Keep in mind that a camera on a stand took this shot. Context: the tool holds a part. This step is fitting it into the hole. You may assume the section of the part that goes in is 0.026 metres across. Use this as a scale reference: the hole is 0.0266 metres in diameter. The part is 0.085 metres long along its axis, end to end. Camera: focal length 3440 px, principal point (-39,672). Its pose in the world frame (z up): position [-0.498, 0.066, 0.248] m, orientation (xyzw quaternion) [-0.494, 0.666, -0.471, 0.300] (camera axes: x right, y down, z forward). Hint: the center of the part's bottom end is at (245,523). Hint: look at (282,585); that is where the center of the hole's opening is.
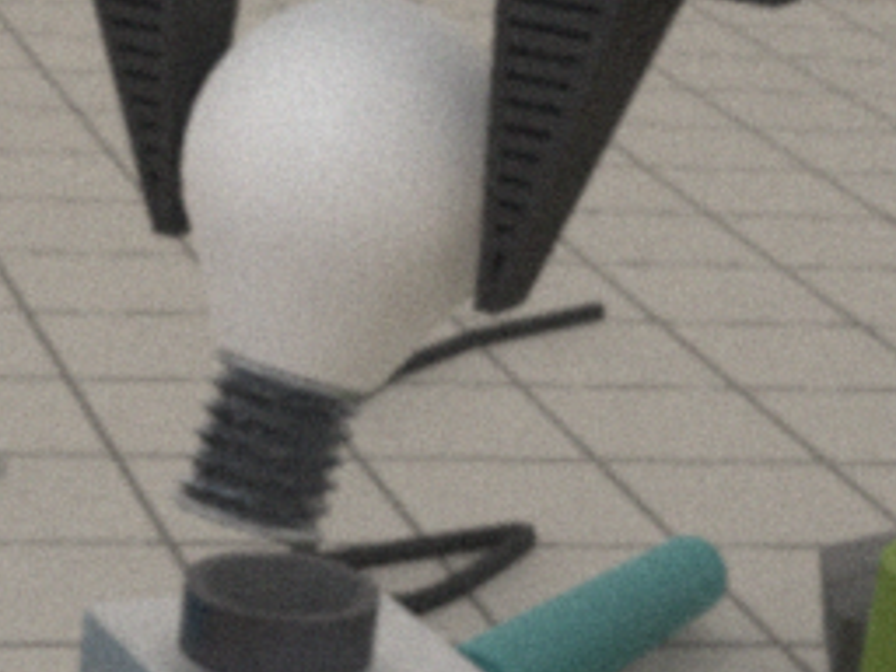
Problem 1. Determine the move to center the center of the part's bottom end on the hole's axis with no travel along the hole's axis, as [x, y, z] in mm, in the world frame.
[0.8, -8.0, 0.0]

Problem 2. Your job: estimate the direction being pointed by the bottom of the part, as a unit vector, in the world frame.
[-0.10, 0.27, -0.96]

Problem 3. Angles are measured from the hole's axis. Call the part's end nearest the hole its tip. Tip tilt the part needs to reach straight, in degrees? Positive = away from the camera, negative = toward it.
+12°

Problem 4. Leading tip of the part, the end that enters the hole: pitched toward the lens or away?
Toward the lens

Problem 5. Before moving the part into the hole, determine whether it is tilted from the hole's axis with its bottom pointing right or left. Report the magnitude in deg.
11° left

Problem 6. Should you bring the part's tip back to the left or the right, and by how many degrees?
The right, 11°

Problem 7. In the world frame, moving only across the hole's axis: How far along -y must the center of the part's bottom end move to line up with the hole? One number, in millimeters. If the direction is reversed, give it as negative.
8

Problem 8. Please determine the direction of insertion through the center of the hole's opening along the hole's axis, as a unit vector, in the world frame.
[0.00, 0.00, -1.00]

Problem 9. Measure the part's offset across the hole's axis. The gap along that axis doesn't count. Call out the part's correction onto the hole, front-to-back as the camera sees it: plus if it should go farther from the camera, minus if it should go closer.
+4 mm

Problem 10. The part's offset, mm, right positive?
-7 mm

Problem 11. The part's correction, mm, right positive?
7 mm

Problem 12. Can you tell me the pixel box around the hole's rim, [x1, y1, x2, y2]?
[200, 556, 364, 615]

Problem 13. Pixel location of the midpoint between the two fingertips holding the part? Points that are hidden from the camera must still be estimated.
(334,268)

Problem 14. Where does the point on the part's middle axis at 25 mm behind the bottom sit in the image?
(292,373)

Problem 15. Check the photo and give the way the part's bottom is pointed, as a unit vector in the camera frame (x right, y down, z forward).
[-0.28, 0.94, 0.19]

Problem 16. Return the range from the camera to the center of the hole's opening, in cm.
55.8 cm

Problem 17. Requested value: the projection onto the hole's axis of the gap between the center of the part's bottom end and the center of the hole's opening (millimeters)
11

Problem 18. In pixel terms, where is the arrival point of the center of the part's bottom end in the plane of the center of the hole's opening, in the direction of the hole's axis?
(238,589)
